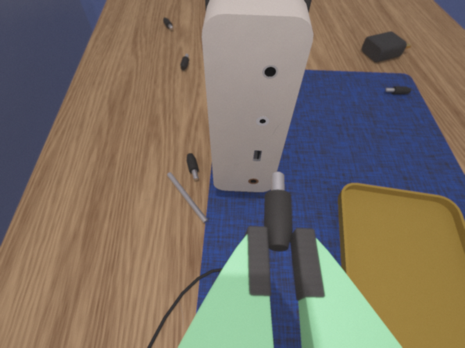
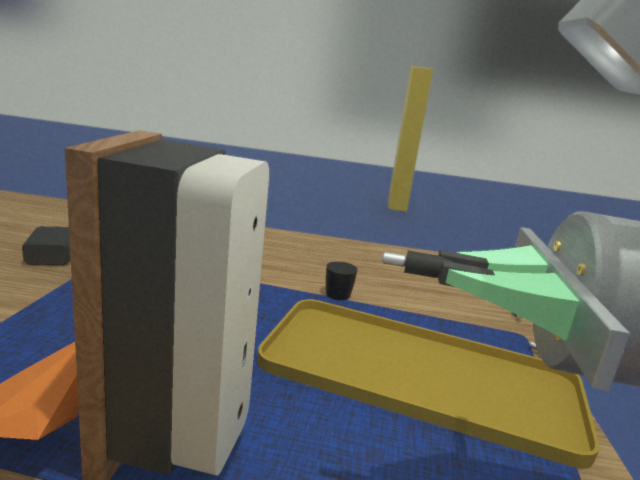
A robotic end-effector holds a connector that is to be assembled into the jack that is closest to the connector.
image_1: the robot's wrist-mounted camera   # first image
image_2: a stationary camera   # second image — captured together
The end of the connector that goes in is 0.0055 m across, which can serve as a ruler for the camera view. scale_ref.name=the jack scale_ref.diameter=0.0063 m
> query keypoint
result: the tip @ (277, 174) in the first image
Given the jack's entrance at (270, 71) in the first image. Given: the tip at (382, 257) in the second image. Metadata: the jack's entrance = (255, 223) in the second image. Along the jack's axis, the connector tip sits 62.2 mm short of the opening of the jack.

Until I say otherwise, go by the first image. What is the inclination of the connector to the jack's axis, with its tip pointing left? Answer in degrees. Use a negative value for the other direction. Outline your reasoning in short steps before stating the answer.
Tip at (277, 174)
30 mm back along its center line: (278, 242)
If it were straight, that would be at (281, 243)
The difference has a component of 3.4 px left
At about 2.82 px/mm, that's 3.4 / 2.82 = 1.2 mm
Its back end leans asin(1.2 / 30) = 2° that way, so its tip points right
Answer: -2
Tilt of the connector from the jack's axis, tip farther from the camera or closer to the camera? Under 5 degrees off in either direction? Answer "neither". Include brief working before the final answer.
If it were straight, the connector would be seen about 56° from end-on
It's seen about 54° from end-on
Its back end leans 56 - 54 = 2° closer to the camera, so its tip points farther from the camera
Answer: neither
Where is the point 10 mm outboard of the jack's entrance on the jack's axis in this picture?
(270, 83)
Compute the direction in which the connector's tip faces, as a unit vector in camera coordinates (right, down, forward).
[0.09, -0.81, 0.58]
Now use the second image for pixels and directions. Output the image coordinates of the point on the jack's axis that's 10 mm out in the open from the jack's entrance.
(275, 226)
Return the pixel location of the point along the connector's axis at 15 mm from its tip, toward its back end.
(414, 262)
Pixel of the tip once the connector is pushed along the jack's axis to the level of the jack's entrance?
(255, 234)
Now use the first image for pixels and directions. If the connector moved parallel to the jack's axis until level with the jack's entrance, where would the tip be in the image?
(271, 81)
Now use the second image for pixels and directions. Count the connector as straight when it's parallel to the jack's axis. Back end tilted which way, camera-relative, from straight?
Toward the camera.
